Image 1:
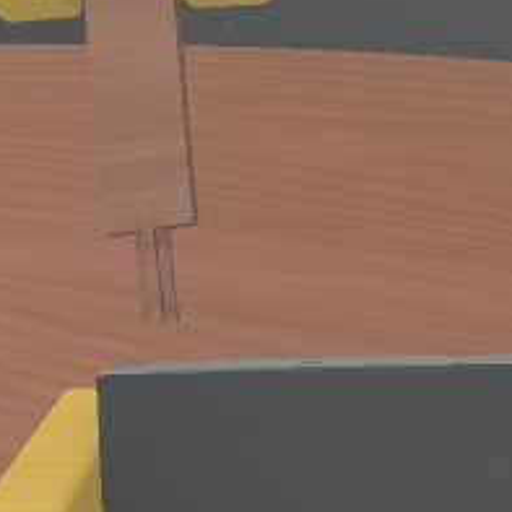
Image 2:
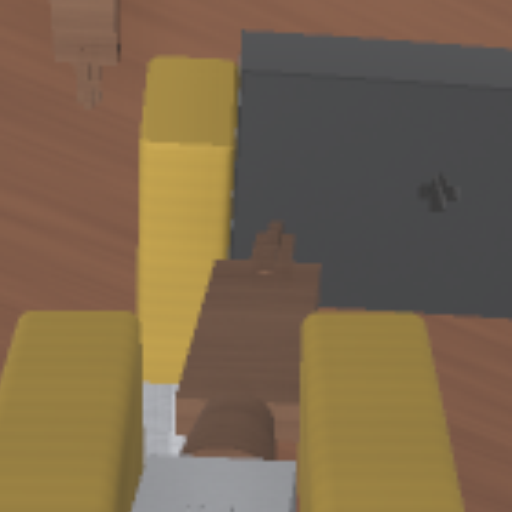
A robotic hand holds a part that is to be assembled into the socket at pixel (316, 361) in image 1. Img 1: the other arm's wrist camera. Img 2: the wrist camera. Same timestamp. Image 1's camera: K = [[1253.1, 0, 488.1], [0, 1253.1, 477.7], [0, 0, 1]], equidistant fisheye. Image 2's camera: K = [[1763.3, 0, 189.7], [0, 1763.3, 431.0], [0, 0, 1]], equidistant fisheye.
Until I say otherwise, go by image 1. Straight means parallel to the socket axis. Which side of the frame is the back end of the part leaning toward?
Left
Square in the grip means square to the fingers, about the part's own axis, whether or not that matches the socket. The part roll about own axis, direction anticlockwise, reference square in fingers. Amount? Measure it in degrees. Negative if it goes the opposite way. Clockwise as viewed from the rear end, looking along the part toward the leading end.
0.0
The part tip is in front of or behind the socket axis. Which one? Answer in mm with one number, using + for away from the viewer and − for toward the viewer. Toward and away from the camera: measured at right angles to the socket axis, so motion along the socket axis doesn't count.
-0.6
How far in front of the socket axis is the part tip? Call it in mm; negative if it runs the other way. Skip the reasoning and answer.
0.6
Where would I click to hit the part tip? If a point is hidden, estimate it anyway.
(161, 322)
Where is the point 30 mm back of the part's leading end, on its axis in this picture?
(135, 49)
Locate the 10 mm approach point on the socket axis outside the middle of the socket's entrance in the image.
(314, 269)
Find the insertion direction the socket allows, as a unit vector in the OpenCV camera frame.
[0.01, 0.99, 0.13]
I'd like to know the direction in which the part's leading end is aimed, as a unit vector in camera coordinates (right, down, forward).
[0.10, 0.99, 0.14]
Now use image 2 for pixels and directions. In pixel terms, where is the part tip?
(276, 238)
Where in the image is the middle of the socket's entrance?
(438, 193)
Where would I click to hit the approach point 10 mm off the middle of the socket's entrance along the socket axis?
(448, 228)
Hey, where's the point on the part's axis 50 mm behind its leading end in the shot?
(222, 488)
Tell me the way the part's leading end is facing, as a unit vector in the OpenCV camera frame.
[0.12, -0.46, 0.88]
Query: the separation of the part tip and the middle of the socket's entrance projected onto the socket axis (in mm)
4.7 mm
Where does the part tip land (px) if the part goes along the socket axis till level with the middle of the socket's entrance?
(275, 221)
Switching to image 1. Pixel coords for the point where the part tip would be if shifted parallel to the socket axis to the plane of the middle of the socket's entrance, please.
(162, 366)
